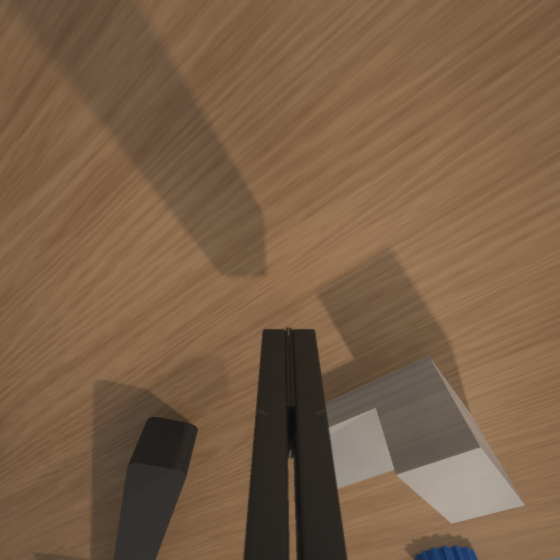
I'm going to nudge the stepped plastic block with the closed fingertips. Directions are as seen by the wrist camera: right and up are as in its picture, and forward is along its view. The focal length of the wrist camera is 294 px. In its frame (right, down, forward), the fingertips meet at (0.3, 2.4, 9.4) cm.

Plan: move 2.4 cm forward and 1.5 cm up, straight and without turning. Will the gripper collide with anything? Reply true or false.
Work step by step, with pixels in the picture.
Path of the gripper's tip: (288, 354) to (287, 302)
Height above the table: 2.1 cm to -0.7 cm
After 2.1 cm, a finger hits the table at (289, 289).
Answer: true

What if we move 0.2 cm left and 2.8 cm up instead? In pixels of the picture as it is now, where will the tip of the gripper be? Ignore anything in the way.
(282, 267)

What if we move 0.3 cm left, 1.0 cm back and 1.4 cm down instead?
(279, 412)
